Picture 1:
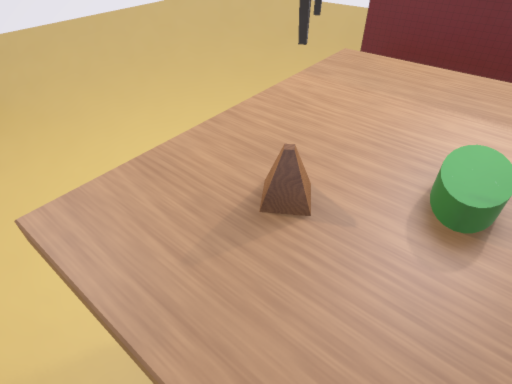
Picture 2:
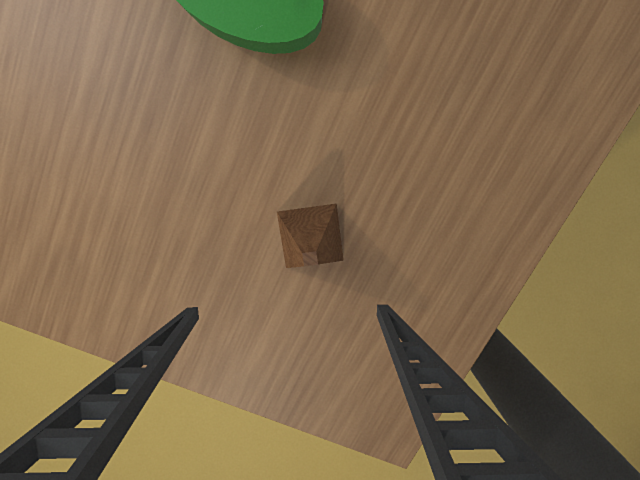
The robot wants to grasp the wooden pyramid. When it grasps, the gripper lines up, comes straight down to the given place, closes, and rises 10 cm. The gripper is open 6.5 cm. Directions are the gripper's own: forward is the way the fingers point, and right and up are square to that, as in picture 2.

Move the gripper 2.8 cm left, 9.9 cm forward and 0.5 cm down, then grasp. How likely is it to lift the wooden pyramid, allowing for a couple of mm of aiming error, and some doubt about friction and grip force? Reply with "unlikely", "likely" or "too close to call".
unlikely
